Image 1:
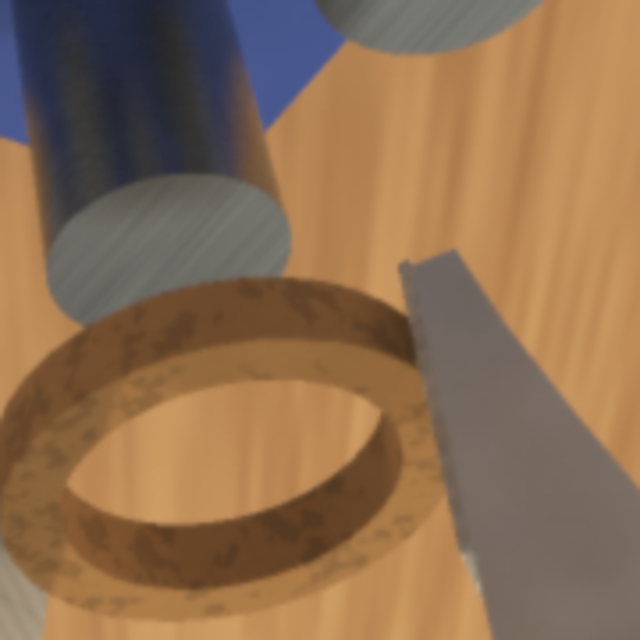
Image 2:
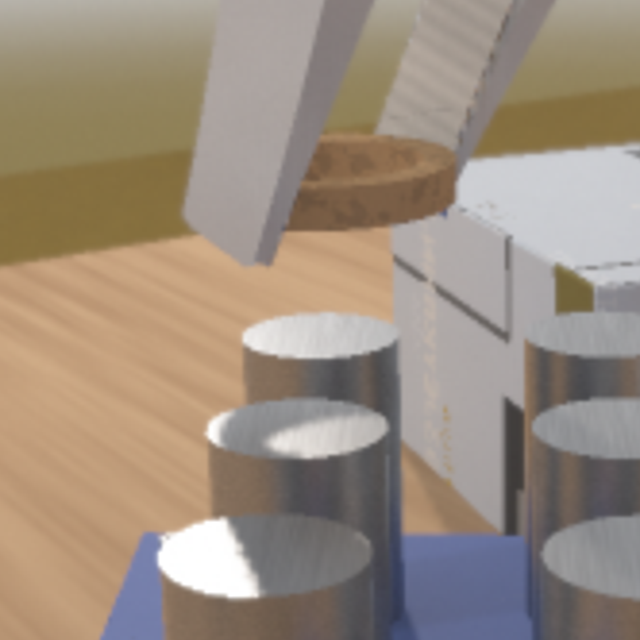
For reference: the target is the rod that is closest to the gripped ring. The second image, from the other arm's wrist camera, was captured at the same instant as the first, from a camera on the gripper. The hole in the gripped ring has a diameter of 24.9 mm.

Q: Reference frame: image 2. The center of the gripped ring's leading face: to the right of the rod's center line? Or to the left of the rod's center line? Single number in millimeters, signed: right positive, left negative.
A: +1.3
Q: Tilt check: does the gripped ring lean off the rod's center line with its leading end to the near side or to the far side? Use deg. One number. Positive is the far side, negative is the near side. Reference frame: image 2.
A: 0.0
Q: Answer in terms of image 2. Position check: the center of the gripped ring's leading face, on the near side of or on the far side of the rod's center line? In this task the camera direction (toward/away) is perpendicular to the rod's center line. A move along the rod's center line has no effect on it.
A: near side
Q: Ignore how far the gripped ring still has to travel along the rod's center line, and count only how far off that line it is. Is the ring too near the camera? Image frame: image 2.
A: Yes
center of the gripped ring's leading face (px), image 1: (220, 424)
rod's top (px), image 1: (170, 260)
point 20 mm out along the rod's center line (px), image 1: (212, 469)
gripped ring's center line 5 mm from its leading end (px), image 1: (232, 484)
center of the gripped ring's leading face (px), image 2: (326, 201)
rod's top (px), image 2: (320, 334)
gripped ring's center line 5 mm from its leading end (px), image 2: (325, 162)
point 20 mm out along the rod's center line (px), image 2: (315, 187)
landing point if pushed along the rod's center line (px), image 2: (330, 342)
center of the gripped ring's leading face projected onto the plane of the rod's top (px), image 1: (178, 227)
